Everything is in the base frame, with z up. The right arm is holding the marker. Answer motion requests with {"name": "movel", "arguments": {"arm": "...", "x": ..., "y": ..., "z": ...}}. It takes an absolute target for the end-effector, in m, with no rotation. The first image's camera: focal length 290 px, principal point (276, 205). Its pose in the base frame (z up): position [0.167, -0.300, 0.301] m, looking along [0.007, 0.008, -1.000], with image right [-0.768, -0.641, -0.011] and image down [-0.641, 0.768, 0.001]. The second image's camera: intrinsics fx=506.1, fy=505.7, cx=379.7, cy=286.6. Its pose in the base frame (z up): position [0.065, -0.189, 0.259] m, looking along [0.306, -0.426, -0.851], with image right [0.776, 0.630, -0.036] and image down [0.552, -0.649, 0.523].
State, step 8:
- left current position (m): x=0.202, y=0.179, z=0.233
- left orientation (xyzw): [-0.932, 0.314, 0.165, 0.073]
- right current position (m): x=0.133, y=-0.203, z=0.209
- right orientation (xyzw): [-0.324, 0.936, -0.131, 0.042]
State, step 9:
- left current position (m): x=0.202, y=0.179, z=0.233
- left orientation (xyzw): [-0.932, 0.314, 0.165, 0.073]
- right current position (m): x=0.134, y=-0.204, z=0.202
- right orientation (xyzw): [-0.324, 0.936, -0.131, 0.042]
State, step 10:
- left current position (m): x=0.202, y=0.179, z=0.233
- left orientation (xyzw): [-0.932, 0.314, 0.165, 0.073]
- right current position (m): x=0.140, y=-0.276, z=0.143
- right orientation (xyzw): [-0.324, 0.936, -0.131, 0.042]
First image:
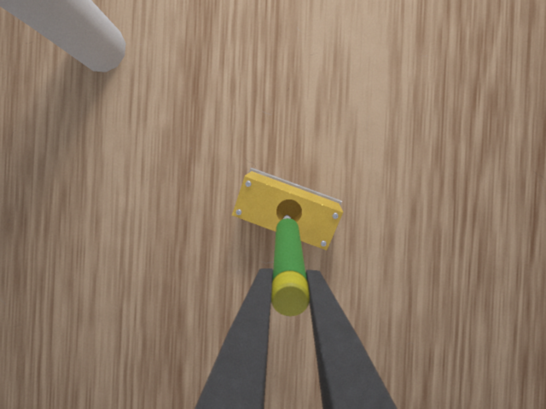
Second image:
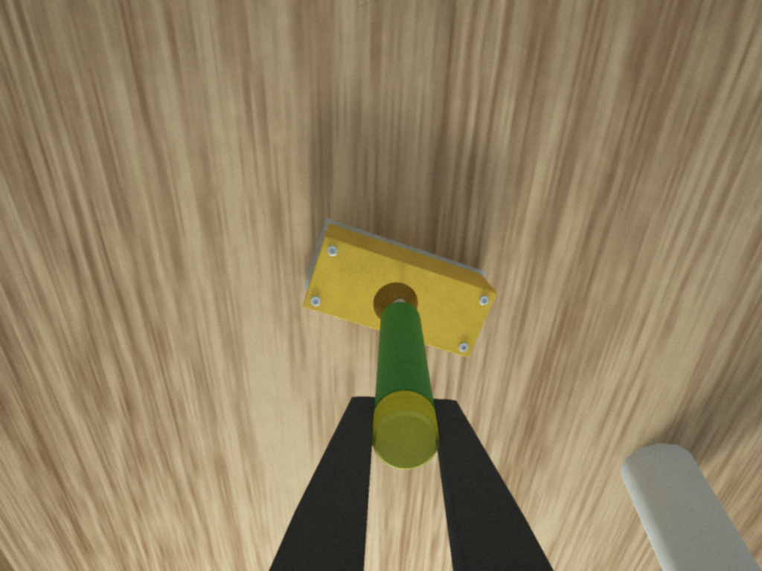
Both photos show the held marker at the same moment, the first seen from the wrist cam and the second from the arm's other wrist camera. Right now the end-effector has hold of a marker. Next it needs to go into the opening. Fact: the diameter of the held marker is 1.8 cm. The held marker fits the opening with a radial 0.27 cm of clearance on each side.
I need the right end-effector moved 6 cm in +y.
{"name": "movel", "arguments": {"arm": "right", "x": 0.140, "y": -0.216, "z": 0.143}}
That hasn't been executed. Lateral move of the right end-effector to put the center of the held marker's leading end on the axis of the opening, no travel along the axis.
{"name": "movel", "arguments": {"arm": "right", "x": 0.141, "y": -0.280, "z": 0.144}}
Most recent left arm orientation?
[-0.932, 0.314, 0.165, 0.073]
